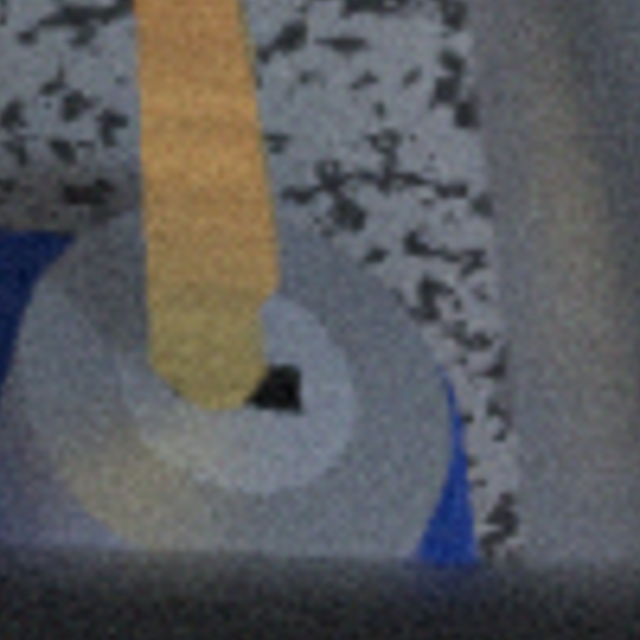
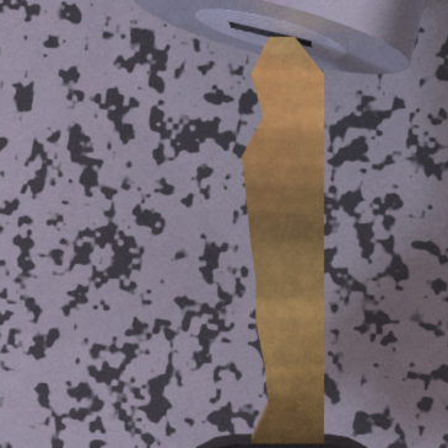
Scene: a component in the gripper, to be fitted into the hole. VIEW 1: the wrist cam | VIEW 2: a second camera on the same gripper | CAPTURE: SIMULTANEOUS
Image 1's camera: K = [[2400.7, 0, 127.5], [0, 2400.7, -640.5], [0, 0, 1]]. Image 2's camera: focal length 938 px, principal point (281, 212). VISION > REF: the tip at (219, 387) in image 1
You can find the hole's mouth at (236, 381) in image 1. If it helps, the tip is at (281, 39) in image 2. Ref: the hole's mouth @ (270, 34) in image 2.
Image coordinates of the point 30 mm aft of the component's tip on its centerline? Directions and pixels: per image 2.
(281, 411)

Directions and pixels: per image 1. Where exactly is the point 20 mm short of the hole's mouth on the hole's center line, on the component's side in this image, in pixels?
(331, 113)

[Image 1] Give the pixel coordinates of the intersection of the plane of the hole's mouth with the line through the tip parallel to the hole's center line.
(217, 392)

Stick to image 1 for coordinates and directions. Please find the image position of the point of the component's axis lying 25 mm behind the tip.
(210, 30)

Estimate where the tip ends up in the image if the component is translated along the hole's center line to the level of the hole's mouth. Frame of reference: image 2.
(282, 34)

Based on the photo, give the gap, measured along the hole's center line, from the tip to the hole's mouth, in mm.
0 mm

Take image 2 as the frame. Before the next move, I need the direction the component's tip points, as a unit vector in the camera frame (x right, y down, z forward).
[0.00, -1.00, 0.01]

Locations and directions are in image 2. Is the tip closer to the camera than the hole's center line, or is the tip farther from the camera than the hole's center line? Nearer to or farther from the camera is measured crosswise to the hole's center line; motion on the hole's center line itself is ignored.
closer

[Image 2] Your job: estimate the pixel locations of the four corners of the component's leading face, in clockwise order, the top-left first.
(269, 36), (294, 36), (294, 42), (269, 42)

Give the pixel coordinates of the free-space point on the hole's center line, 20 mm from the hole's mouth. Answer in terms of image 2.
(212, 271)

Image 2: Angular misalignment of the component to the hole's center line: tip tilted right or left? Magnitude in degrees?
left, 14°
